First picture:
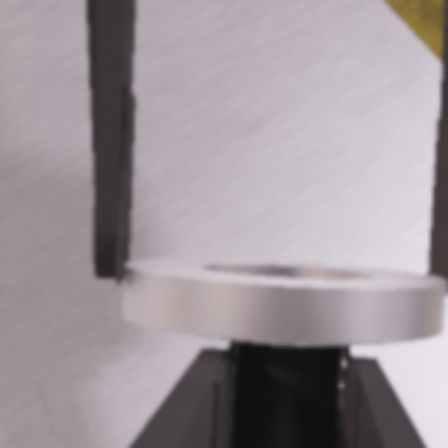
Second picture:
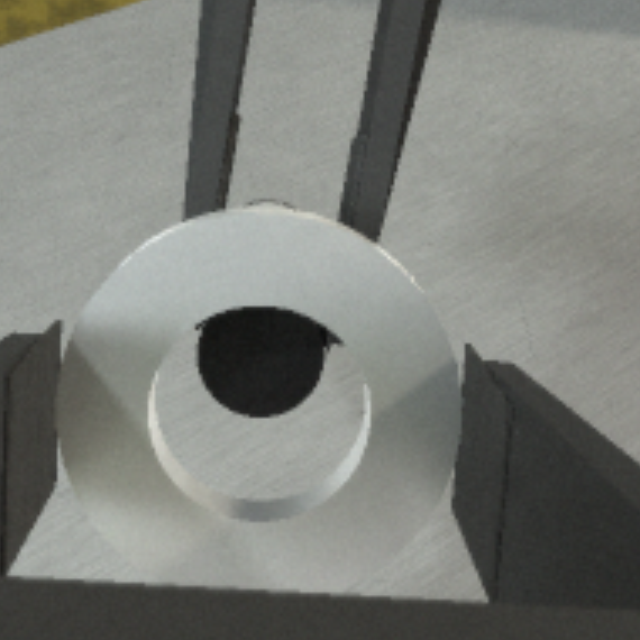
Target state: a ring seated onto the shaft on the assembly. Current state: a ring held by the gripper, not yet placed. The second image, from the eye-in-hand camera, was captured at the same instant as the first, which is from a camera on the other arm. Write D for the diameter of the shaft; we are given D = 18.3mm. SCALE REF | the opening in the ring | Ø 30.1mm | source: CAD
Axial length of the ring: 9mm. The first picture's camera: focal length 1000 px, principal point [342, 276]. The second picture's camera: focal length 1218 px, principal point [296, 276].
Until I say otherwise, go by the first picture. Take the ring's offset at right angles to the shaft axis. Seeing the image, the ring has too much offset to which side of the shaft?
The left
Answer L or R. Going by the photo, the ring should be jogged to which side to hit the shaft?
R
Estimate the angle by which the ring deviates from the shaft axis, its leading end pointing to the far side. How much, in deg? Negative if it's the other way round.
0
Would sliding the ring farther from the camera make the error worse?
Yes
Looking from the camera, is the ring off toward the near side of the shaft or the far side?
Far side
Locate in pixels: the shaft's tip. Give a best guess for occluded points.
[290, 334]
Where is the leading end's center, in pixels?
[285, 321]
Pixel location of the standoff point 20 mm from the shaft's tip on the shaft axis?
[296, 215]
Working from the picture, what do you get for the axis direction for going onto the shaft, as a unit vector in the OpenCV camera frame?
[-0.06, 1.00, 0.08]
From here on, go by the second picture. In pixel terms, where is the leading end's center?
[260, 398]
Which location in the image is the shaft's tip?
[260, 355]
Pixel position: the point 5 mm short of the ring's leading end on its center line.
[259, 408]
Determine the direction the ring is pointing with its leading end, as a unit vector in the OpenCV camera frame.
[-0.01, -0.15, 0.99]
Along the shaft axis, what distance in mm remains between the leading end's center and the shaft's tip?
1.5 mm
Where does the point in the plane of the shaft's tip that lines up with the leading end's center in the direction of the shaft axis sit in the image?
[260, 396]
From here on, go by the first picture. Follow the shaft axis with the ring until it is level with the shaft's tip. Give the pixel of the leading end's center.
[284, 329]
